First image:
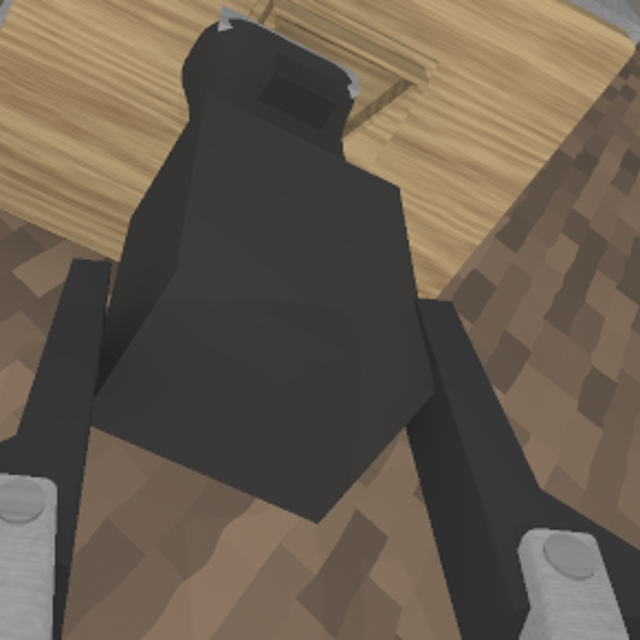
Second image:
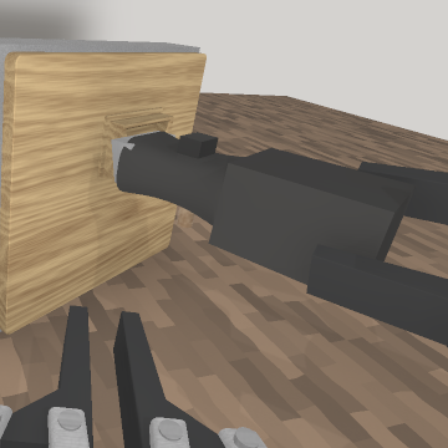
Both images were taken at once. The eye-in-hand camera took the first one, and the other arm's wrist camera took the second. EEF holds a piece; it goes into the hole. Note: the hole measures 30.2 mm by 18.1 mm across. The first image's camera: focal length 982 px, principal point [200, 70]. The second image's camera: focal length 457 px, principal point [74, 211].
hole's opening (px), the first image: [324, 89]
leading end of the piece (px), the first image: [268, 72]
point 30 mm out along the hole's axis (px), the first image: [329, 170]
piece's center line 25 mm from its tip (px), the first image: [265, 137]
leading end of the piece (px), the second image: [131, 156]
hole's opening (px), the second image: [146, 147]
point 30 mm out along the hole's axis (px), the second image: [214, 168]
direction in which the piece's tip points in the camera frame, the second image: [-0.73, -0.34, 0.59]
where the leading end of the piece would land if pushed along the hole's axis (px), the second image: [128, 155]
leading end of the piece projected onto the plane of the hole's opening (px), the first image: [268, 70]
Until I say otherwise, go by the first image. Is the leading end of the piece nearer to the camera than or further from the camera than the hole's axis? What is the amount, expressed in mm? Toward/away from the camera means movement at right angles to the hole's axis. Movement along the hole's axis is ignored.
4.4 mm nearer
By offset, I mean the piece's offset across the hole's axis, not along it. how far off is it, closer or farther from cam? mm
closer, 4.4 mm
